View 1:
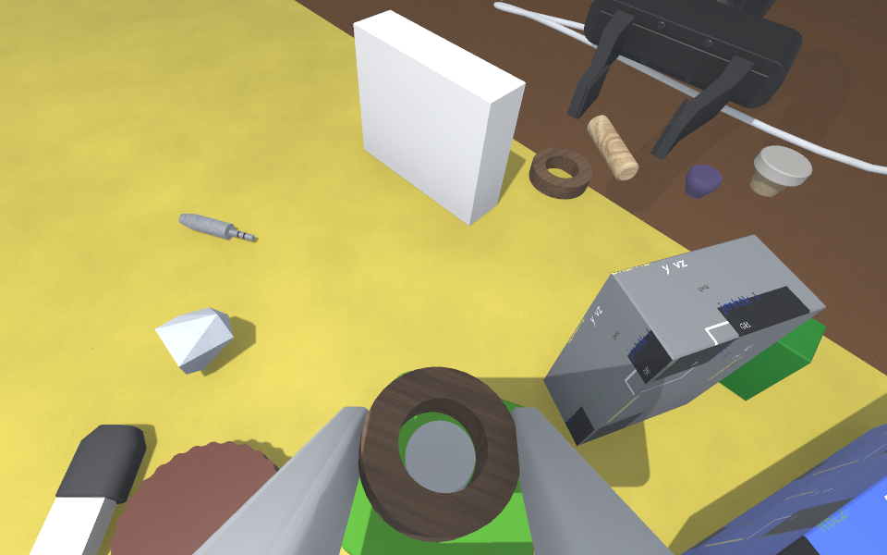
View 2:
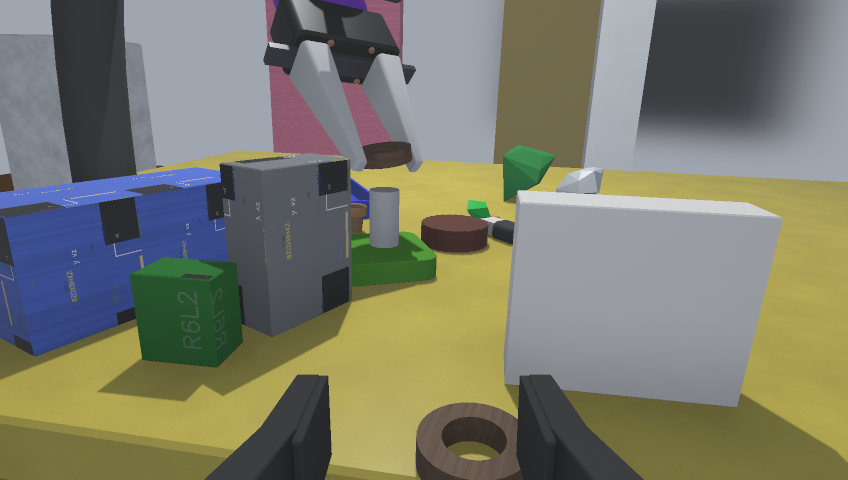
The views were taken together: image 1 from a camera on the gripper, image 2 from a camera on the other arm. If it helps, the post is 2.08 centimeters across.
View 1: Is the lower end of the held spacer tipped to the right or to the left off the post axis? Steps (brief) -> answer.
Lower end at (434, 454)
10 mm back along its center line: (443, 443)
If it were straight, that would be at (437, 443)
The difference has a component of 6.5 px to the right
At about 4.19 px/mm, that's 6.5 / 4.19 = 1.6 mm
Its top leans asin(1.6 / 10) = 9° that way, so its lower end points to the left
Final answer: left
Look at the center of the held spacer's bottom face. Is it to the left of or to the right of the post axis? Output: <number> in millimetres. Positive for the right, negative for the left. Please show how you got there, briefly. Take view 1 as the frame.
Lower end at (434, 454), post at (440, 455)
Gap along the axis ≈ 18.4 mm
Pushed straight on, it lands at (431, 471)
Its miss has a component of 9.2 px to the left
Scale that way ≈ 3.41 px/mm
Offset = 9.2 / 3.41 = 2.7 mm
Final answer: -2.7
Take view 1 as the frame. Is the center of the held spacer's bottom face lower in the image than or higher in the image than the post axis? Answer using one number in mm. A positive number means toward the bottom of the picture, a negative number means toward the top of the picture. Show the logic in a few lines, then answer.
Lower end at (434, 454), post at (440, 455)
Gap along the axis ≈ 18.4 mm
Pushed straight on, it lands at (431, 471)
Its miss has a component of 15.9 px toward the bottom of the picture
Scale that way ≈ 3.61 px/mm
Offset = 15.9 / 3.61 = 4.4 mm
Final answer: 4.4
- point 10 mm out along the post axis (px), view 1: (442, 446)
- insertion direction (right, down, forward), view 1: [-0.07, 0.59, 0.80]
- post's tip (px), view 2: (384, 189)
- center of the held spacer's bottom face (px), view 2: (384, 162)
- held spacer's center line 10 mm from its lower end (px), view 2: (383, 147)
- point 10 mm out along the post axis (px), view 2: (384, 175)
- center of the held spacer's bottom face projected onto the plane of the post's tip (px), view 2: (384, 188)
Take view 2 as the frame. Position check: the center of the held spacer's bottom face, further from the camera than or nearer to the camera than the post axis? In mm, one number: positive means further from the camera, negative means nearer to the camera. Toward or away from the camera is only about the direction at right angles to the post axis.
5.2
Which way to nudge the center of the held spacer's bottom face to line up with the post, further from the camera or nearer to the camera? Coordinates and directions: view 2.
nearer
